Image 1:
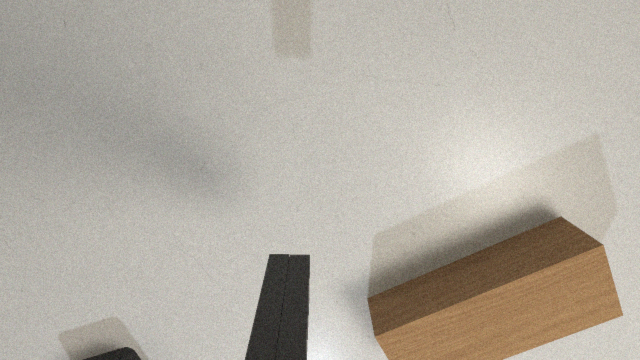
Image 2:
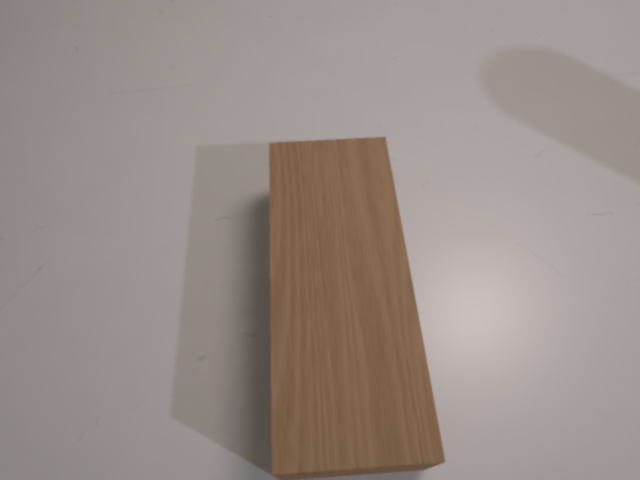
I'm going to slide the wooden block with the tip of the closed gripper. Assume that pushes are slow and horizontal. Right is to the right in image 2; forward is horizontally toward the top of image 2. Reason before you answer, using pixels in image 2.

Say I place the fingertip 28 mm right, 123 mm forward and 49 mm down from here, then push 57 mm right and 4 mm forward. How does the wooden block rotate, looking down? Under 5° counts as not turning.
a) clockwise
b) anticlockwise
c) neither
Center of mass: (338, 290)
Path: (189, 201) to (319, 194)
Looking along the push, its line passes 50 mm left of the center of mass.
Pushing on the left turns it clockwise.
Answer: a
